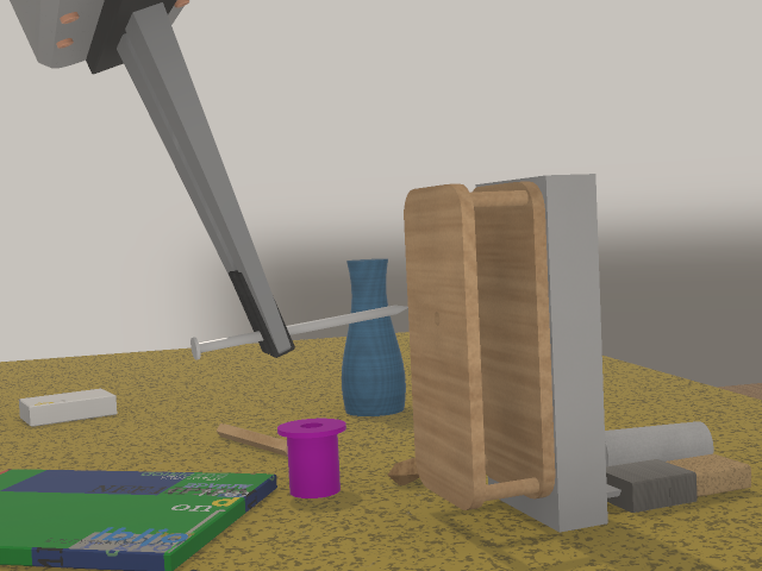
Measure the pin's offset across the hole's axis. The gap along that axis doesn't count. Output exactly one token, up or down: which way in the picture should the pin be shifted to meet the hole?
down
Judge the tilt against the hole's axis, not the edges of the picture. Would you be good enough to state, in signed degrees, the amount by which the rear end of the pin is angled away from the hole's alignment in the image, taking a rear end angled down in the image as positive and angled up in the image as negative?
+6°
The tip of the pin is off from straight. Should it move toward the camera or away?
toward
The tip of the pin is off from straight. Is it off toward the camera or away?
away
